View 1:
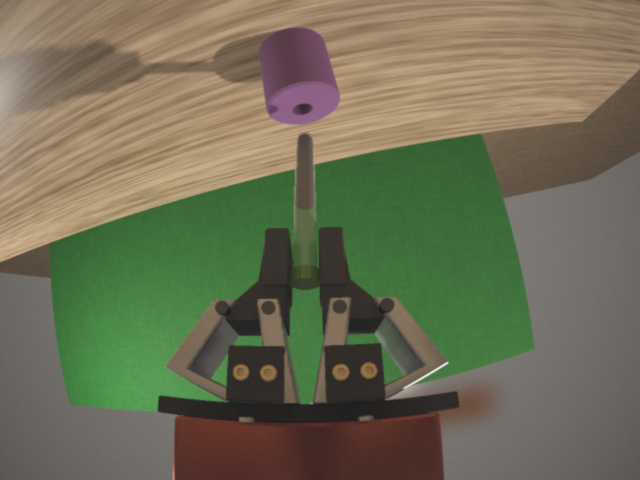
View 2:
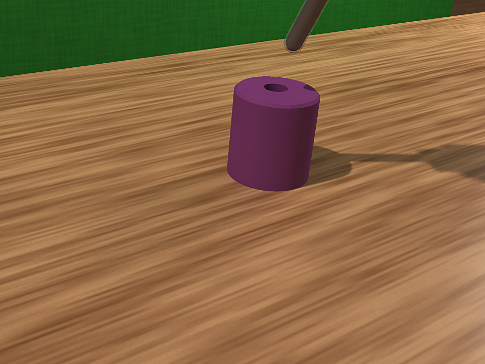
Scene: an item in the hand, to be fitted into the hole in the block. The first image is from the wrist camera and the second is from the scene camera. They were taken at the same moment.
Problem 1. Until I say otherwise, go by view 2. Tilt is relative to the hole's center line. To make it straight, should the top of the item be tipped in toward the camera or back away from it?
It should be tipped 12 degrees back away from the camera.

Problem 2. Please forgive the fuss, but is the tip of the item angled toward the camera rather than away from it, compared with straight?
No

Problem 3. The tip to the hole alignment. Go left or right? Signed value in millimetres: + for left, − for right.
4.1

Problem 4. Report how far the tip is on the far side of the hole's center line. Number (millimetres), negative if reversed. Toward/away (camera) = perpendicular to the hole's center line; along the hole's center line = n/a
-2.8
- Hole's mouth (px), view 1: (302, 109)
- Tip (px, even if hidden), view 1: (305, 135)
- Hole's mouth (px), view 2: (275, 87)
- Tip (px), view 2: (289, 50)
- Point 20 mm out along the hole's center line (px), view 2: (280, 45)
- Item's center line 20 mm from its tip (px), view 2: (309, 13)
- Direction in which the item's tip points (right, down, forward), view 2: [-0.39, 0.69, 0.61]
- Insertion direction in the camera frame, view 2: [-0.09, 0.89, 0.45]
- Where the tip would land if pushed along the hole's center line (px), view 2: (284, 90)
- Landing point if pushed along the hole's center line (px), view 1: (299, 105)
